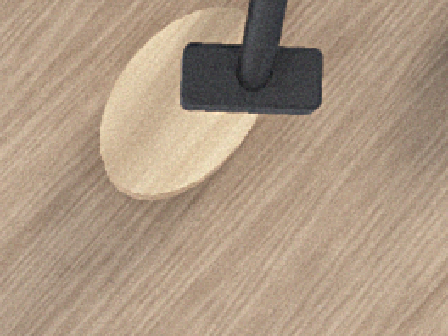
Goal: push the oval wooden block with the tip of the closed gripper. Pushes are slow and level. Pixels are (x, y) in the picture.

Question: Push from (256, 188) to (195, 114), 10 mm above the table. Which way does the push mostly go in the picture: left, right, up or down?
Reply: up

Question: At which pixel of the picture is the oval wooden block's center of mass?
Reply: (185, 104)

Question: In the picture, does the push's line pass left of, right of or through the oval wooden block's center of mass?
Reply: Through it

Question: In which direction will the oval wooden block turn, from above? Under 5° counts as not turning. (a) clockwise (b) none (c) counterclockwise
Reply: b
